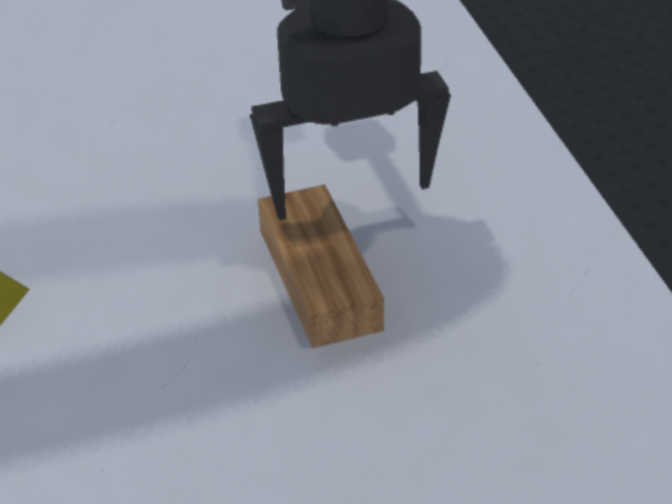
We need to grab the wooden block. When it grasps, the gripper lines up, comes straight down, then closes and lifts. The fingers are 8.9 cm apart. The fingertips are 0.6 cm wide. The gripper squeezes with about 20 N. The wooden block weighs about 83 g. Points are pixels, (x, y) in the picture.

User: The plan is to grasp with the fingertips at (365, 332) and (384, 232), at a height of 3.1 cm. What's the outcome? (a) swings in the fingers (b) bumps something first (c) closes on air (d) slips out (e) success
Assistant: c
